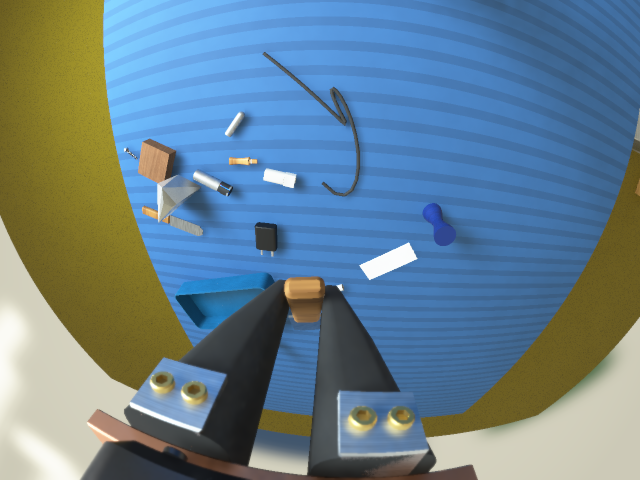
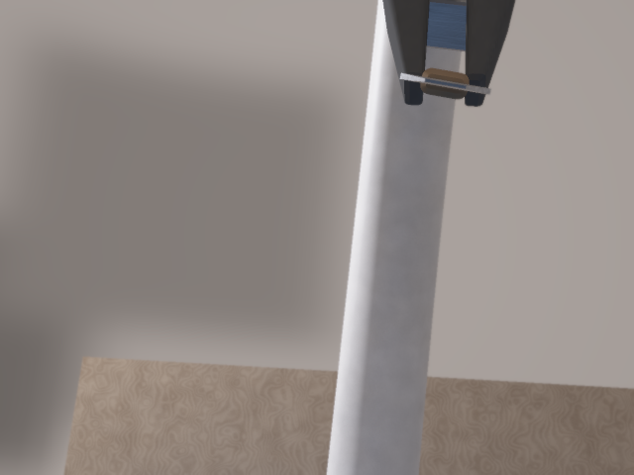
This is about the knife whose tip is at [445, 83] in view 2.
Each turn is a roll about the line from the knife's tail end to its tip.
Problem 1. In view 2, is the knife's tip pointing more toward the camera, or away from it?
Toward
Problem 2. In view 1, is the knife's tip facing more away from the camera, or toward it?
Away
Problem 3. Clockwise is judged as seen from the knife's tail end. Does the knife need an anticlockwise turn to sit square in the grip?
No
